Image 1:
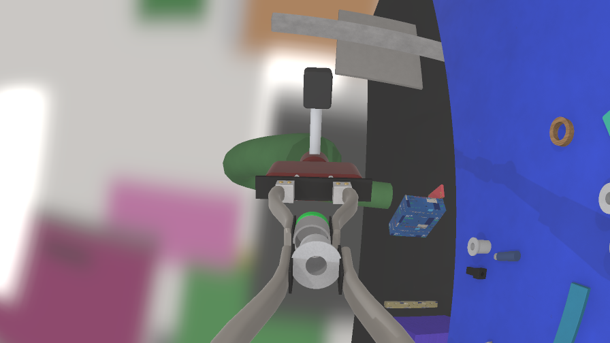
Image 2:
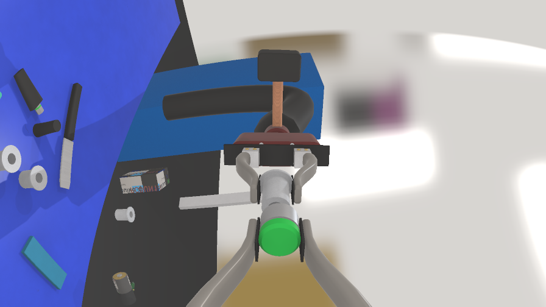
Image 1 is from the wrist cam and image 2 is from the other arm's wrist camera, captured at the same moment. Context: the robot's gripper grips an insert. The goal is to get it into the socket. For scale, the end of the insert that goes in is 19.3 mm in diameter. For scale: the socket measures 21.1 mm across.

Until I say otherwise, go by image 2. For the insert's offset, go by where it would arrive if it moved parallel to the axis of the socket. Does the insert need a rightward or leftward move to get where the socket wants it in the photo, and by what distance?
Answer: Rightward, 2.4 mm
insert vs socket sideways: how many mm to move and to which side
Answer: 2.4 mm, right
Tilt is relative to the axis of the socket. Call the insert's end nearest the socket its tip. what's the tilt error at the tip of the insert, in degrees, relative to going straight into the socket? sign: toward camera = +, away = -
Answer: -10.9°
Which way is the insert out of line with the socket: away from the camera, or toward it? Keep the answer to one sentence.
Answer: It is out of line toward the camera.
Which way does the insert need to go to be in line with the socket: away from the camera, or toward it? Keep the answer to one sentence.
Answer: It needs to go away from the camera.
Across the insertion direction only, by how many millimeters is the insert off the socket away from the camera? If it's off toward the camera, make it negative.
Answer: -1.1 mm
